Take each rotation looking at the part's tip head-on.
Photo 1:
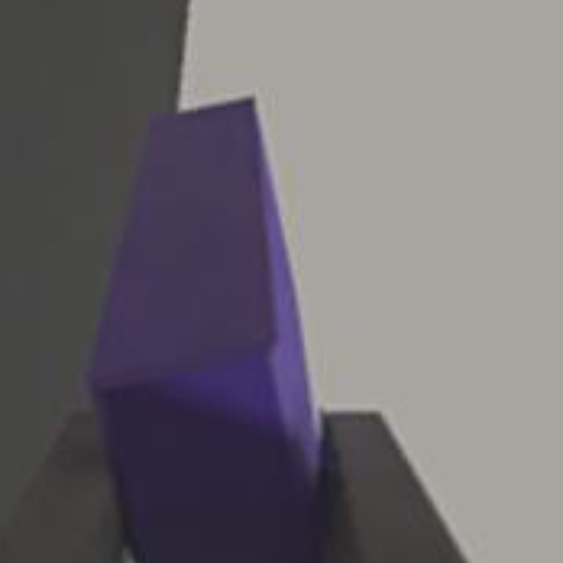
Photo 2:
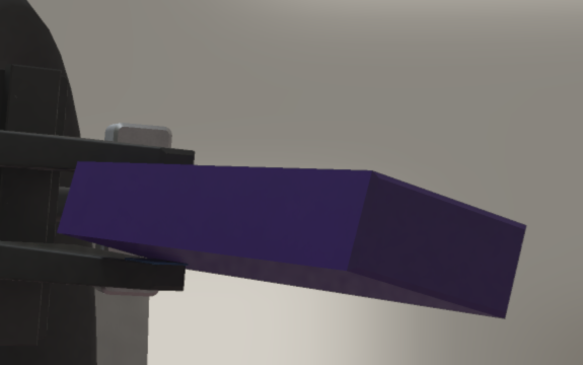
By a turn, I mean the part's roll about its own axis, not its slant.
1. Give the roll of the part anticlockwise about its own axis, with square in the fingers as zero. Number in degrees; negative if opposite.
-12
